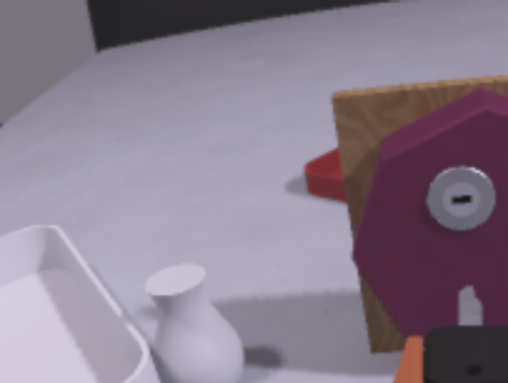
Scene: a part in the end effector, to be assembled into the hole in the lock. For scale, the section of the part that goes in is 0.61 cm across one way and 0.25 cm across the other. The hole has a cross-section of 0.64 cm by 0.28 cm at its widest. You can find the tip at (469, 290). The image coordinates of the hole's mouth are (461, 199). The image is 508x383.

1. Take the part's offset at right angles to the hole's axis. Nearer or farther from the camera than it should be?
farther

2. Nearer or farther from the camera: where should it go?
nearer

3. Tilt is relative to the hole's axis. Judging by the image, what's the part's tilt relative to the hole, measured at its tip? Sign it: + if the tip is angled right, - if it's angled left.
2.0°

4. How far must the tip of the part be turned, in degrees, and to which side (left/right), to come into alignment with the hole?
2.0 degrees, left

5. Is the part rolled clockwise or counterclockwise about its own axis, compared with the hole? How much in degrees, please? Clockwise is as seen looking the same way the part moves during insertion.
Can't tell exactly from this view: somewhere between 31.0° clockwise and 4.0° counterclockwise. I'd look again from closer, or from another side.
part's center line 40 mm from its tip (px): (474, 377)
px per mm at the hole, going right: 3.1
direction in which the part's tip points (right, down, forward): [0.01, -0.44, 0.90]
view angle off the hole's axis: 23.3°
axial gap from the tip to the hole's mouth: 4.3 cm
